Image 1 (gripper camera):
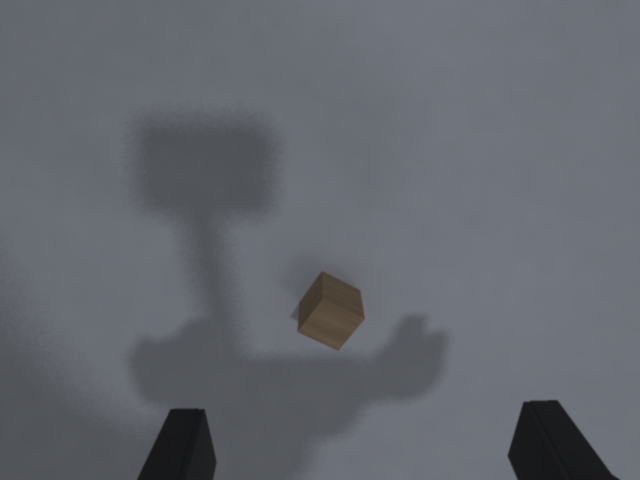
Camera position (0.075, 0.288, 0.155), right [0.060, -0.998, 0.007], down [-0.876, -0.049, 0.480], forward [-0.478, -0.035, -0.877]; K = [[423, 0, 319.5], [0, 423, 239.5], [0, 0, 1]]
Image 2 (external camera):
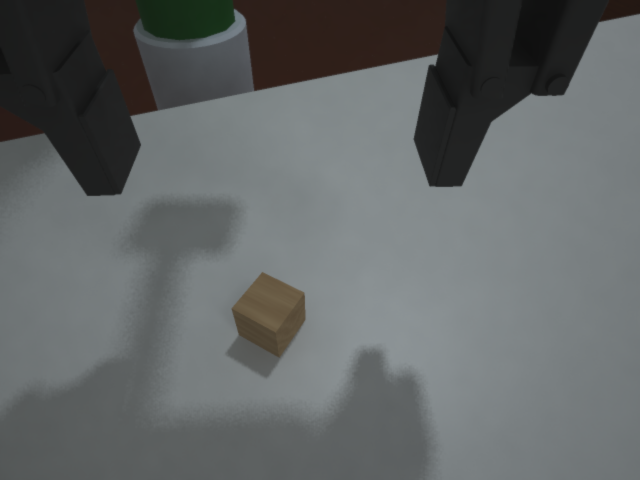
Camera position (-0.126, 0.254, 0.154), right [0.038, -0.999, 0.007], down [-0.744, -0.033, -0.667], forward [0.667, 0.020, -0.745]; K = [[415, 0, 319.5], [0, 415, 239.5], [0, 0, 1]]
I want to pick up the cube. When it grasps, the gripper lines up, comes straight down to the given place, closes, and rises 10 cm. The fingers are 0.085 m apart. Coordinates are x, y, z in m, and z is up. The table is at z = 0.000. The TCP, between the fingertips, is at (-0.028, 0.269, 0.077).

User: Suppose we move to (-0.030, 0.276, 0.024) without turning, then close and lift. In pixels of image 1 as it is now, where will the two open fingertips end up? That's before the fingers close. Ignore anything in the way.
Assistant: (224, 319) and (441, 314)

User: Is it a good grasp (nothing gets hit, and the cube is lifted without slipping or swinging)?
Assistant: No

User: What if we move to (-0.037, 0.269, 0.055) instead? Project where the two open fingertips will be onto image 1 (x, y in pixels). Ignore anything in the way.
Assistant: (227, 393) and (480, 387)
